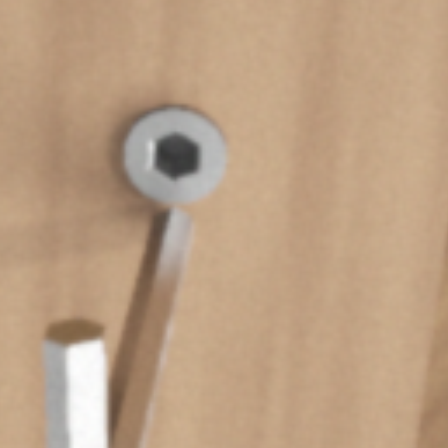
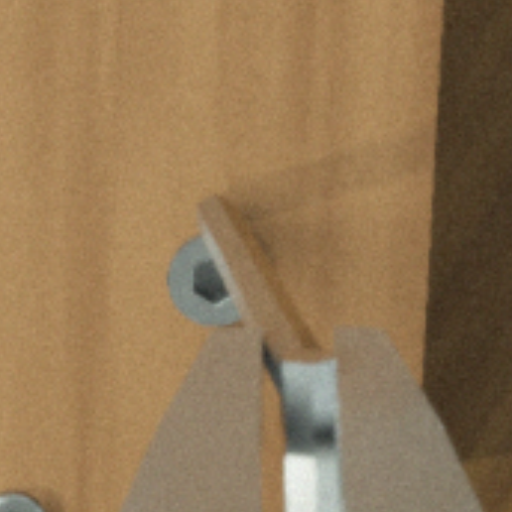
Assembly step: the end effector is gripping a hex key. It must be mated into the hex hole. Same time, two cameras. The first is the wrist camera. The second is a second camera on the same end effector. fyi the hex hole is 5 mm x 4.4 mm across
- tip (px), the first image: [173, 225]
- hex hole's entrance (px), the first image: [175, 157]
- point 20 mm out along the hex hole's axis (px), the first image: [149, 254]
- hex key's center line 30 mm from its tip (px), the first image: [133, 386]
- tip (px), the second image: [214, 213]
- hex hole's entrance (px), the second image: [215, 280]
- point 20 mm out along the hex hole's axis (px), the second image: [240, 334]
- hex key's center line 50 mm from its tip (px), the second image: [290, 353]
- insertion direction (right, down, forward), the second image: [-0.10, -0.20, 0.98]
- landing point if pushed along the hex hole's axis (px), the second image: [214, 213]
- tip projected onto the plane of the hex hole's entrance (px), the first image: [173, 225]

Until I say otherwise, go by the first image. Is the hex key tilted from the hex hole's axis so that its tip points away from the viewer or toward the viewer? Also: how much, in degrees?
0°

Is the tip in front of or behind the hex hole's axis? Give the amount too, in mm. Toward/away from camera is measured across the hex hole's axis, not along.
behind, 7 mm

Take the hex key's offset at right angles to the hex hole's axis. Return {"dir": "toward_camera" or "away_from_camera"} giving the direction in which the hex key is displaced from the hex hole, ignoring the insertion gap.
{"dir": "away_from_camera"}
